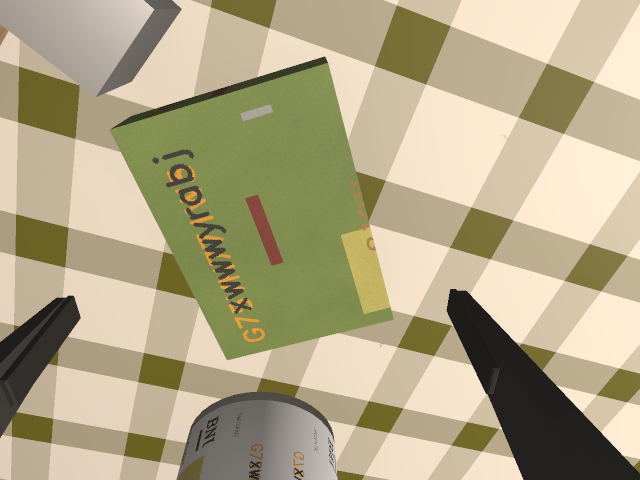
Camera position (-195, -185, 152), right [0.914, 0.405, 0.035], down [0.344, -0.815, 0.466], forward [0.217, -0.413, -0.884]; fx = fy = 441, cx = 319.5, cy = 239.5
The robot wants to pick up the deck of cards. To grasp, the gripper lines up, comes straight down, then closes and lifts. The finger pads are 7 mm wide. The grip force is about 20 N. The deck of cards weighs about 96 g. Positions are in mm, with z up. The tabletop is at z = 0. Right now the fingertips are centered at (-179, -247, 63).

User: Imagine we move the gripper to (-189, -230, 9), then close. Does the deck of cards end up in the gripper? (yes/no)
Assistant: yes

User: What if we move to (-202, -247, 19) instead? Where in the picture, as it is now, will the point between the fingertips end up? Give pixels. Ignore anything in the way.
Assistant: (207, 199)

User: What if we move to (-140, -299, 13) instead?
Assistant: (318, 356)
